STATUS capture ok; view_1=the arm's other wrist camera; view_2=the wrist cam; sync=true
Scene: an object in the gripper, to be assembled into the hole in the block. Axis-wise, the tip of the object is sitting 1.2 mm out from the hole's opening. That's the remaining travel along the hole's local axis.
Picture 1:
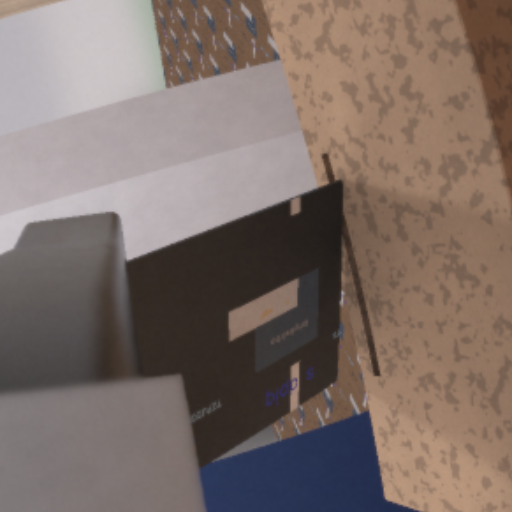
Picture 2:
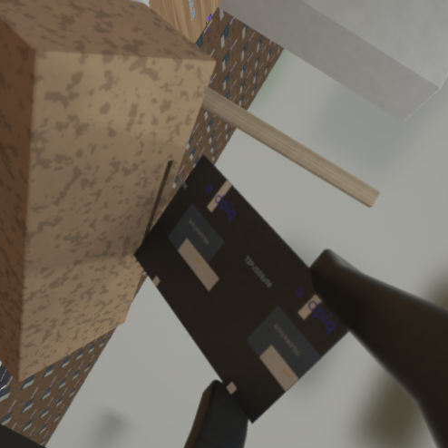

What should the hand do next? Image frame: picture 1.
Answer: Tilt the object's rear end 4° up in the image and 10° away from the camera, pivoting on its leading end. Turn it 20° counterclockwise, as seen from its rear end. Shift the object 2.9 mm up in the image and 6.2 mm toward the camera. Then push it straight in.

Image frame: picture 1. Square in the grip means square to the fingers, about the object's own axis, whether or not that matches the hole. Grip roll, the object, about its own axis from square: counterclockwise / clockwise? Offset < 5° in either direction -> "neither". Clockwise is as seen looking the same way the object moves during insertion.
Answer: neither
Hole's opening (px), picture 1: [353, 267]
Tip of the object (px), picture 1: [340, 286]
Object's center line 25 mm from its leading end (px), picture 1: [274, 322]
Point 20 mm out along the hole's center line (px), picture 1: [290, 292]
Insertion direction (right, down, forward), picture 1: [0.90, -0.28, 0.32]
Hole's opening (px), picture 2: [152, 216]
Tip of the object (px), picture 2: [166, 207]
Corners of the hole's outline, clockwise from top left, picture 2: [168, 161], [173, 159], [139, 260], [135, 262]
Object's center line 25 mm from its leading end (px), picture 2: [200, 249]
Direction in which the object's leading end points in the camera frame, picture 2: [-0.61, -0.70, 0.37]
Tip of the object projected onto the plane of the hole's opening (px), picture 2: [165, 205]
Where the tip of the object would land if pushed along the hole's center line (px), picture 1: [343, 284]
